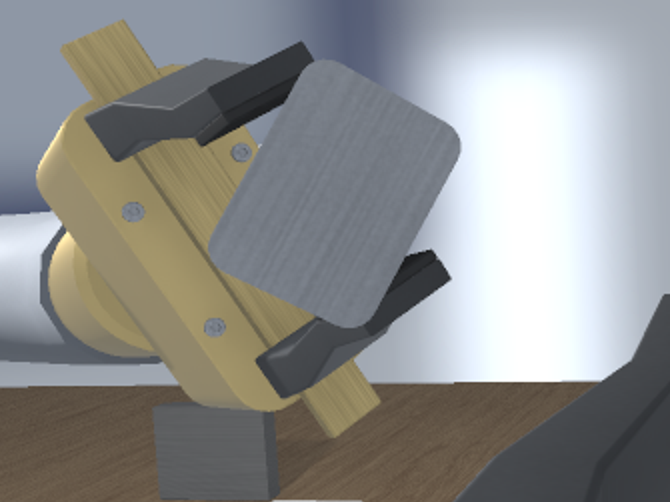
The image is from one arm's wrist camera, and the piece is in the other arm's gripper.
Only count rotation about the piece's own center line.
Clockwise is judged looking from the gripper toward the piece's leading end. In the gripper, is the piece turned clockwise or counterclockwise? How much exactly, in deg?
30° clockwise
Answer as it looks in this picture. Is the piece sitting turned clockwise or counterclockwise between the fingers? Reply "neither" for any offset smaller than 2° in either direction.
Counterclockwise
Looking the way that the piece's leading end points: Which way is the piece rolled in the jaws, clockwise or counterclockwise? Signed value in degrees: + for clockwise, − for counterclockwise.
30
